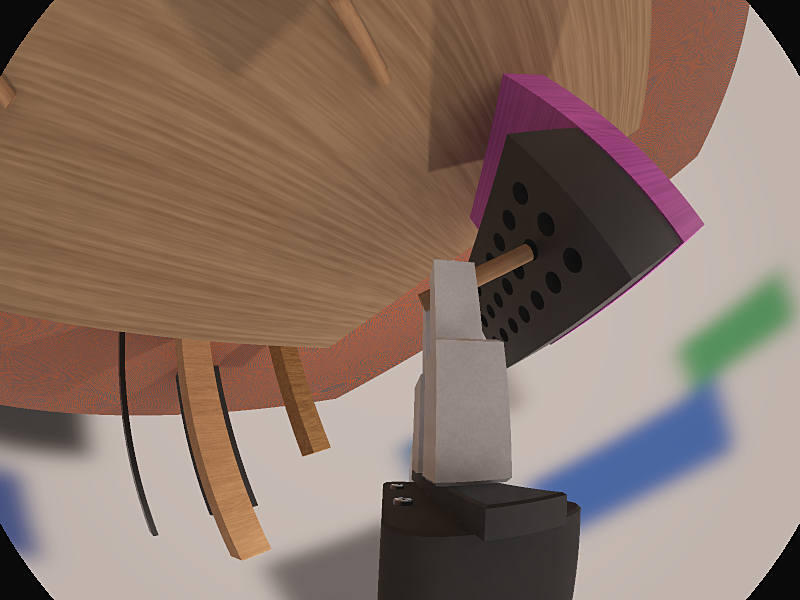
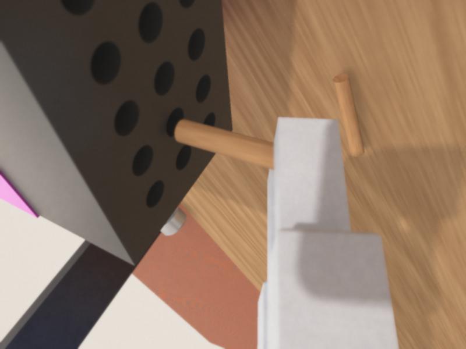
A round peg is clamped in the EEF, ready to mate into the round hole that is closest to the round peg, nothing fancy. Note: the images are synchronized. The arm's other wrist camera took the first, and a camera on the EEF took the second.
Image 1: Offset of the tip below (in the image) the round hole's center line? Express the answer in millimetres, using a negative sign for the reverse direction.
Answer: 0.6
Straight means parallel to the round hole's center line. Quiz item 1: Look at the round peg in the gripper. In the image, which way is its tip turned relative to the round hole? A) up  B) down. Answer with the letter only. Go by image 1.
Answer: A
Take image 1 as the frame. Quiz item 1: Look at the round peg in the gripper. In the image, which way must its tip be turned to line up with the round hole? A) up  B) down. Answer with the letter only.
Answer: B
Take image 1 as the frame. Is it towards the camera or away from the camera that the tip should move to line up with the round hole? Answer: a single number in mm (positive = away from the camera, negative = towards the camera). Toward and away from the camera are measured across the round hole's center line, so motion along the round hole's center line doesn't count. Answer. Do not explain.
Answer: 1.7
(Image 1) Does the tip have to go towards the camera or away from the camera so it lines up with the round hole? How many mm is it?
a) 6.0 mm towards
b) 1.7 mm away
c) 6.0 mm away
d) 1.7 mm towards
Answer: b
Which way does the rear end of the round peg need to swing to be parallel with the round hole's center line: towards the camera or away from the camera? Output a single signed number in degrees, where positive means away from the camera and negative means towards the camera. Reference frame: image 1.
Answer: -7
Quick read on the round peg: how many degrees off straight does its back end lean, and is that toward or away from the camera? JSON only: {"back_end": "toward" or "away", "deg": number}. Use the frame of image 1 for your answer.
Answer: {"back_end": "away", "deg": 7}
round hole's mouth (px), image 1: [530, 249]
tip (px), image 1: [528, 252]
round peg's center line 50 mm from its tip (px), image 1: [424, 302]
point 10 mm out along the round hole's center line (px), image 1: [513, 256]
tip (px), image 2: [182, 130]
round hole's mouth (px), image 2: [175, 122]
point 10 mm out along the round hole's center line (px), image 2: [201, 131]
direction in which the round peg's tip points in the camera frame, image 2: [-0.86, -0.27, 0.43]
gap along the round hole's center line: 3.1 mm
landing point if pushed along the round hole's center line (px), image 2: [173, 127]
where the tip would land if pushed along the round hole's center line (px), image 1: [533, 250]
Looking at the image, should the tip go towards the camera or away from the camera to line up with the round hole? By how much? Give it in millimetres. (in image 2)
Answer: towards, 0.4 mm
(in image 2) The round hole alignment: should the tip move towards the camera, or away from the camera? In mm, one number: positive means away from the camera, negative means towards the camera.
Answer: -0.4
